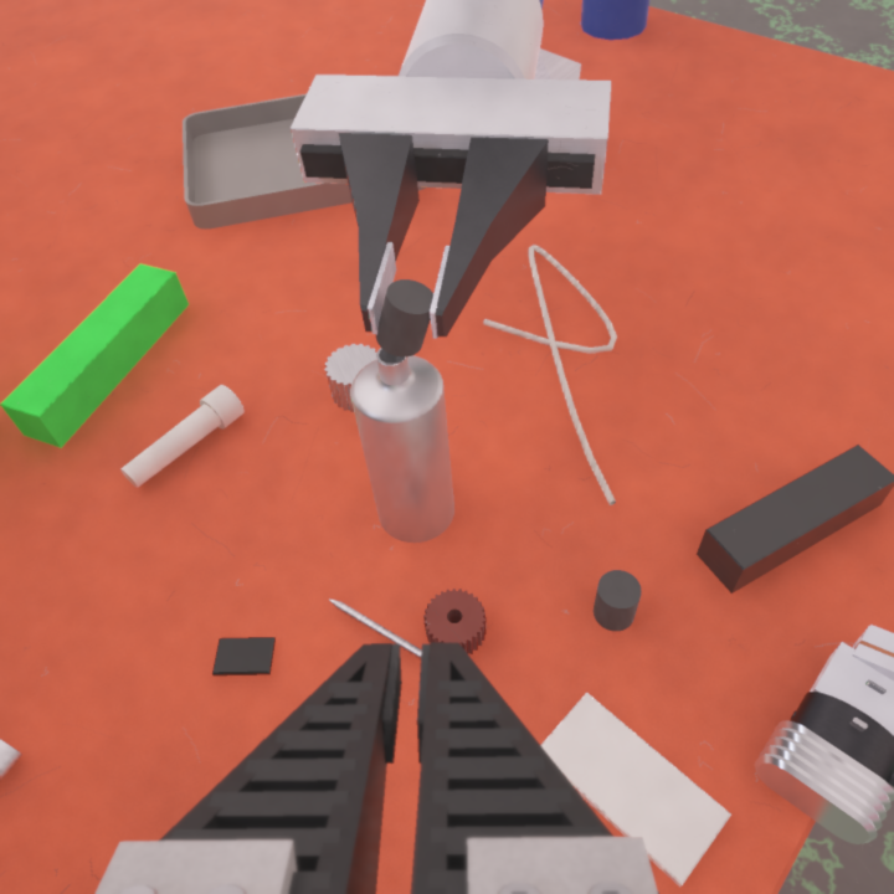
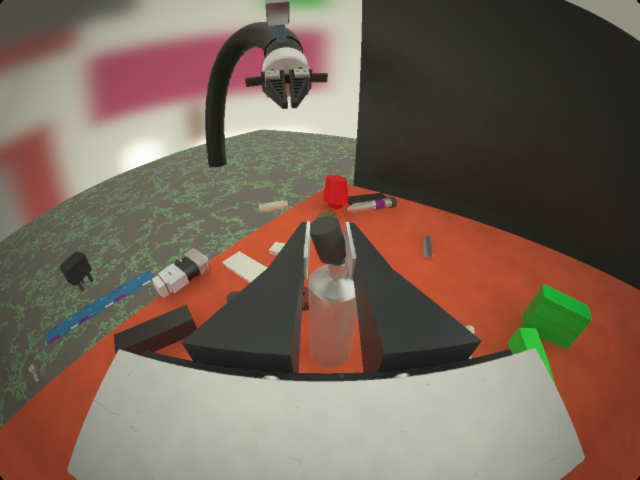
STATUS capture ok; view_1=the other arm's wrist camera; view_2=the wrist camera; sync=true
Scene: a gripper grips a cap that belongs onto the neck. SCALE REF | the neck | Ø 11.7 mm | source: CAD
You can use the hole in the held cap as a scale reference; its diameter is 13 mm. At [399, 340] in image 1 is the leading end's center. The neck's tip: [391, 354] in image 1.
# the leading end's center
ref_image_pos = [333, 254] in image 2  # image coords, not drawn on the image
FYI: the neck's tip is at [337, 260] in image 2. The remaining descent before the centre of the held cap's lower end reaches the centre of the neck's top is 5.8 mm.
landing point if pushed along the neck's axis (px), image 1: [400, 351]
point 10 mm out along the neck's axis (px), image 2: [338, 246]
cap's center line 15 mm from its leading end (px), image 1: [407, 310]
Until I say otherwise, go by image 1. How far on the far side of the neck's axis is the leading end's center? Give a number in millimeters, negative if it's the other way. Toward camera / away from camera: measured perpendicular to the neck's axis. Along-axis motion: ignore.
1
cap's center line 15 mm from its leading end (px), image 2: [326, 234]
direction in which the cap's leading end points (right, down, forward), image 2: [0.28, 0.77, 0.57]
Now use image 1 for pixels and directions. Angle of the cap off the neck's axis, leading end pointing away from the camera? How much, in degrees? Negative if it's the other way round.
3
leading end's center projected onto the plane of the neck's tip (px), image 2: [332, 261]
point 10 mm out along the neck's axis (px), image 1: [388, 334]
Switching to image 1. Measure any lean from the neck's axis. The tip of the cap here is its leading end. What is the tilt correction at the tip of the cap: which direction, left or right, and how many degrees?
Right, 17°
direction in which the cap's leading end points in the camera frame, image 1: [-0.25, 0.60, 0.76]
